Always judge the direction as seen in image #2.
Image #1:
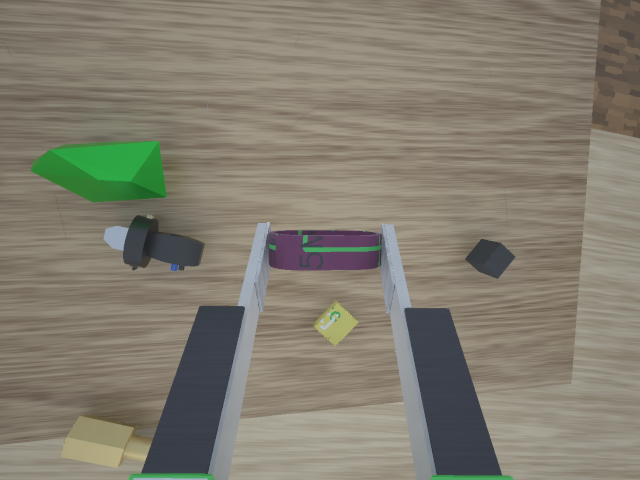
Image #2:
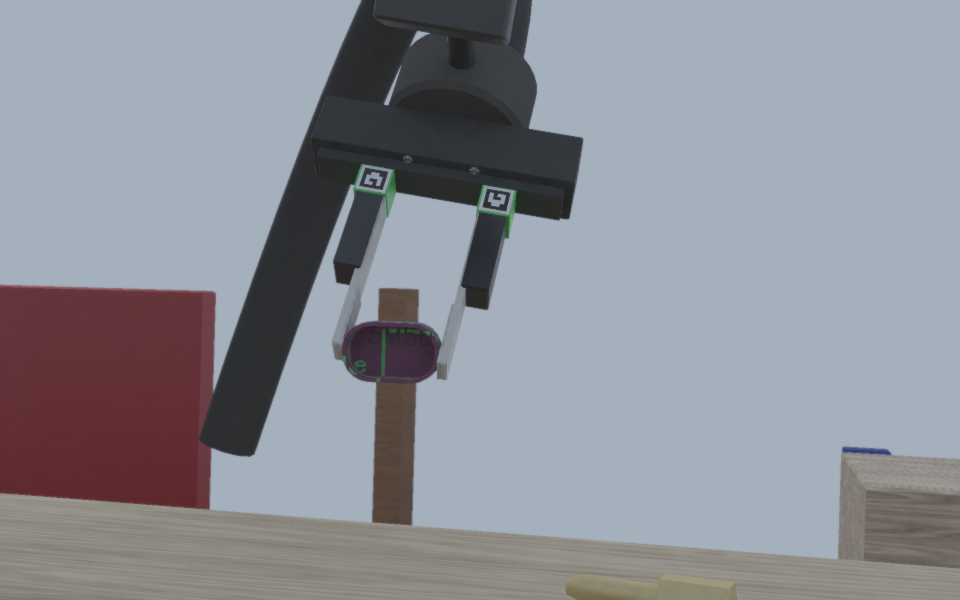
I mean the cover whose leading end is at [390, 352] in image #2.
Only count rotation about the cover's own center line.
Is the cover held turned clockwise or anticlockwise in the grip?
anticlockwise

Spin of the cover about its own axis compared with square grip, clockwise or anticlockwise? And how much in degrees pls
anticlockwise, 9°
